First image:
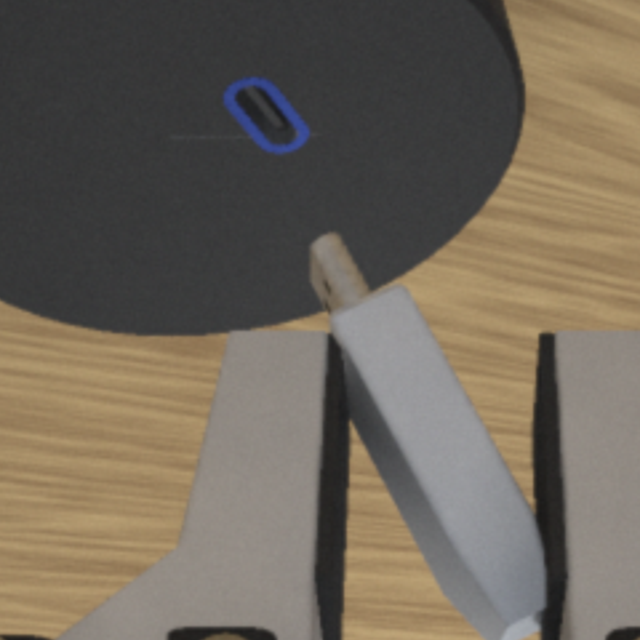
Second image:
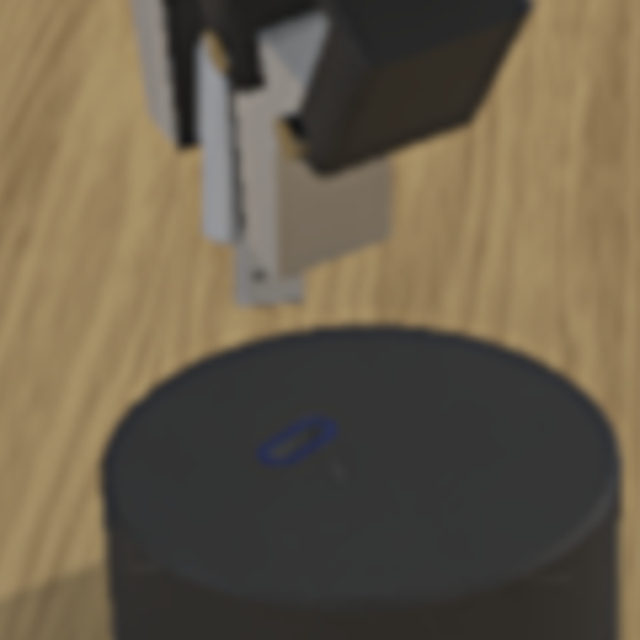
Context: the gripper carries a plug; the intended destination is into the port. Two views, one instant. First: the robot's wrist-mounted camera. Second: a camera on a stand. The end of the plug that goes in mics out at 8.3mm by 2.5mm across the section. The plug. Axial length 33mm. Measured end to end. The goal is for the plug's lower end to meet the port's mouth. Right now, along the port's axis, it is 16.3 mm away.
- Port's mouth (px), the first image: (267, 116)
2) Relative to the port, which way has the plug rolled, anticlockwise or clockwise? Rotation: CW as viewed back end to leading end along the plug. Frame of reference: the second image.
Clockwise
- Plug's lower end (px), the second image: (270, 304)
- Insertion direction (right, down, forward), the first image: [-0.18, -0.83, 0.52]
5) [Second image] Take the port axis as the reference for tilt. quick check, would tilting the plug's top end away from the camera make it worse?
yes
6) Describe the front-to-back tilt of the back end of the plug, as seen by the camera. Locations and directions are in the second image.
Leaning away from the camera
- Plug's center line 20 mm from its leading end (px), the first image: (441, 472)
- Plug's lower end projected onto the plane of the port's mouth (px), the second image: (276, 434)
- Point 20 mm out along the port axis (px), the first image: (299, 309)
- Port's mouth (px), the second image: (297, 441)
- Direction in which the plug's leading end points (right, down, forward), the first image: [-0.47, -0.83, 0.30]
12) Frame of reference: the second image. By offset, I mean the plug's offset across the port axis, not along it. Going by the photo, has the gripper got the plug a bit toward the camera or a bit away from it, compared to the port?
A bit away from the camera, 1.7 mm.
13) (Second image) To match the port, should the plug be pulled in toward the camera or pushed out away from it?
Pulled in
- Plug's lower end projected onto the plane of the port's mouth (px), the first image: (295, 101)
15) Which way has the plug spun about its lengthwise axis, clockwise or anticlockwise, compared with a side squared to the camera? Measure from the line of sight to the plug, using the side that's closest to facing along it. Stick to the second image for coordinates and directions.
Anticlockwise
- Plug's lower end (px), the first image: (323, 256)
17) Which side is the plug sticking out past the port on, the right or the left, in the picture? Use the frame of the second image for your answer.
left
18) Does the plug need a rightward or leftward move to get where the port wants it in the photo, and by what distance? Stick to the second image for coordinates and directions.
Rightward, 2.2 mm
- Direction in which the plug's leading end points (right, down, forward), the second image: [0.01, 0.98, 0.19]
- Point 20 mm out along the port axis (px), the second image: (290, 280)
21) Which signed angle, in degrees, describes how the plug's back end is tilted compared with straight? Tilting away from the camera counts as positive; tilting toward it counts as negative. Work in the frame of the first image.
+11.7°
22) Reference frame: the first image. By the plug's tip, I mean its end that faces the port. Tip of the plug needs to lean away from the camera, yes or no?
Yes
